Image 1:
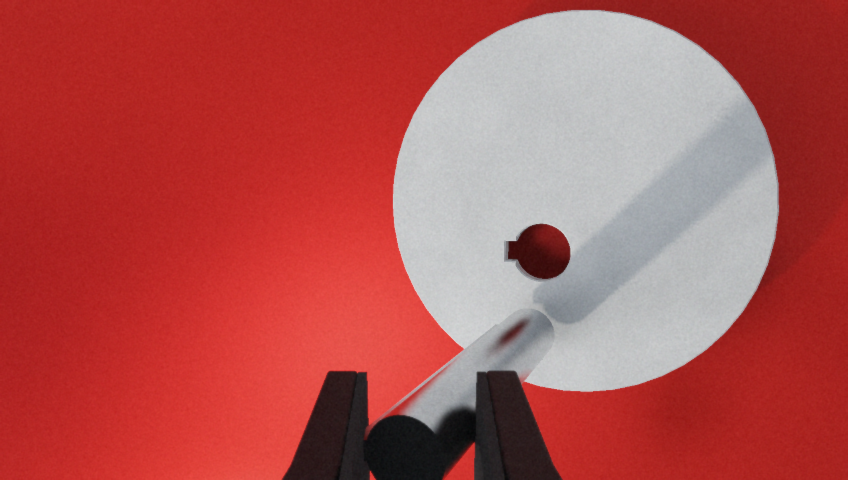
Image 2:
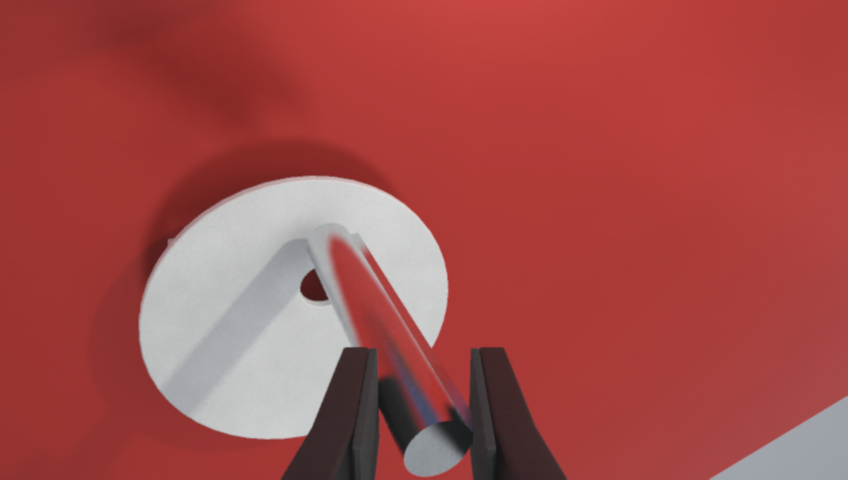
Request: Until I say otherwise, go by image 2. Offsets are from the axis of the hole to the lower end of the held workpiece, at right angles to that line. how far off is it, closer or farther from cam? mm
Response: closer, 20.9 mm
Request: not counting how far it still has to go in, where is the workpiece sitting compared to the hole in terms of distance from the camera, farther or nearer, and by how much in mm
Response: nearer, 20.9 mm
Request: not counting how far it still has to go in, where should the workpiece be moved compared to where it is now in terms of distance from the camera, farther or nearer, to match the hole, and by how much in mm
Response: farther, 20.9 mm
